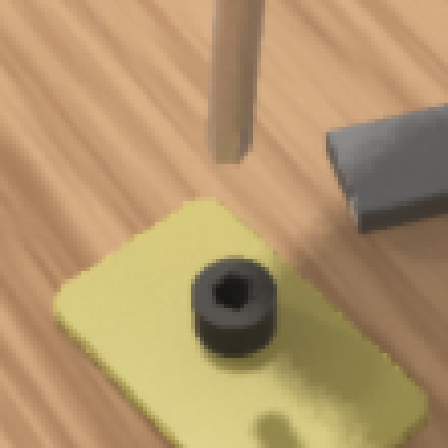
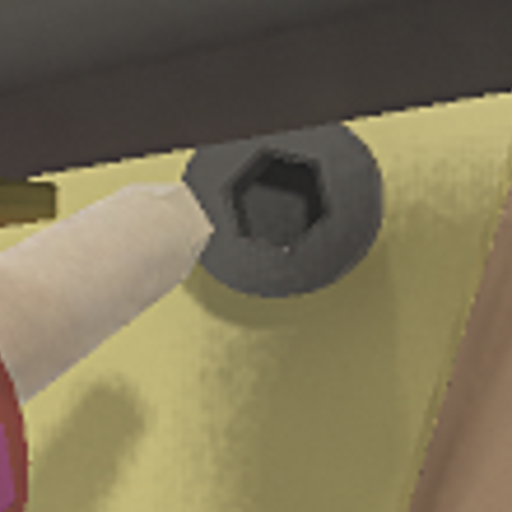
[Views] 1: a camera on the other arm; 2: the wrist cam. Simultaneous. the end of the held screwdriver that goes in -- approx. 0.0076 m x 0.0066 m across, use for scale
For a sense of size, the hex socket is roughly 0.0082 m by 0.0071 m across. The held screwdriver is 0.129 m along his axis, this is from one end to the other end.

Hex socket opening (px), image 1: (233, 291)
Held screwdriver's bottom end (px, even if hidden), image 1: (227, 149)
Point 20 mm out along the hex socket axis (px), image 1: (229, 225)
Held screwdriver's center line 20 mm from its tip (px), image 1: (233, 74)
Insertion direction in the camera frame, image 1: [0.00, 0.63, 0.78]
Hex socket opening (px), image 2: (275, 201)
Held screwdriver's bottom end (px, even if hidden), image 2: (159, 230)
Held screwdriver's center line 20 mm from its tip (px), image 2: (101, 267)
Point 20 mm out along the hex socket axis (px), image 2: (247, 196)
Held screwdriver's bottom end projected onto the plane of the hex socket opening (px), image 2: (240, 235)
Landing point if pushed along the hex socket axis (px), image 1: (237, 309)
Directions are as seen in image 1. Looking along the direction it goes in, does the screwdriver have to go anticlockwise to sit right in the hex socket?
No
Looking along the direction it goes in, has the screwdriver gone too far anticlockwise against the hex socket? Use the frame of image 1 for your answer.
Yes
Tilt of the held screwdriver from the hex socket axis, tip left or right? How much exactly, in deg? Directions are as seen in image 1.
Left, 4.6°
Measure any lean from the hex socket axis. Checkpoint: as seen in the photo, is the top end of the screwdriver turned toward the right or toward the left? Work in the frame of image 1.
right
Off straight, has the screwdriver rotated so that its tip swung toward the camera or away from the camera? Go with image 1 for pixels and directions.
Away from the camera
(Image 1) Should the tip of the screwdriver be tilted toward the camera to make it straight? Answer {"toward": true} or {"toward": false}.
{"toward": true}
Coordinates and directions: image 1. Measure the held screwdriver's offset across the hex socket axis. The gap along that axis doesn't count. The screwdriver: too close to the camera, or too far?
Too close
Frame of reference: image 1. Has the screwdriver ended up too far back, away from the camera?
No
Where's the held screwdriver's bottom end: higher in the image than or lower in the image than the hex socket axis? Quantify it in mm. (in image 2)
Lower, 3 mm
